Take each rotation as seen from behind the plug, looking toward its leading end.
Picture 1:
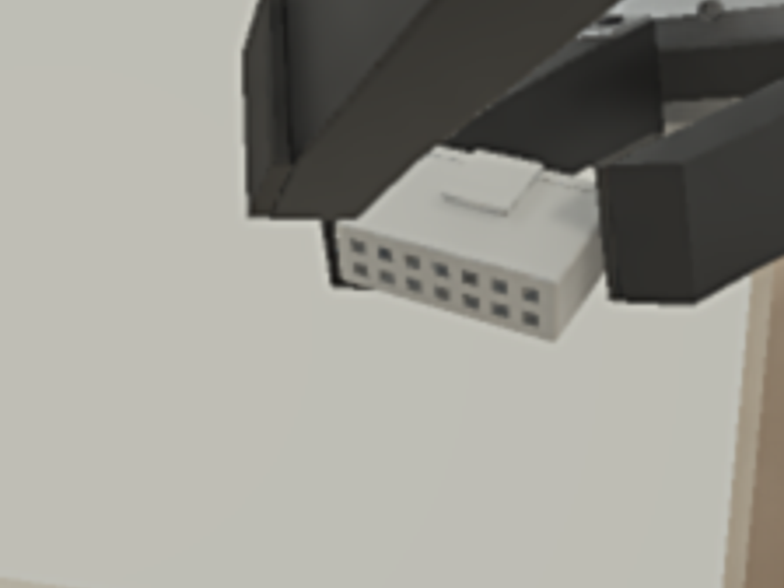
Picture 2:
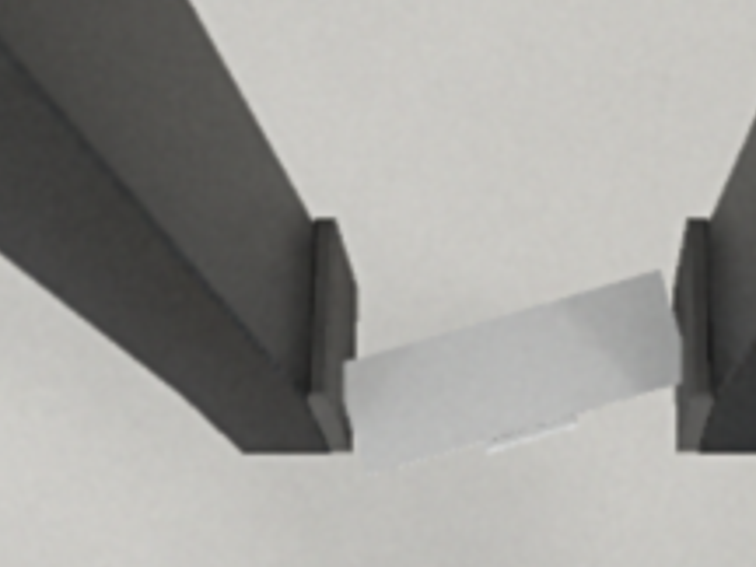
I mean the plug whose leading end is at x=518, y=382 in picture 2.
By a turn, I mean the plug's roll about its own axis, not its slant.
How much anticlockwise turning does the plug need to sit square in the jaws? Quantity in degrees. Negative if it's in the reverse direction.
-16
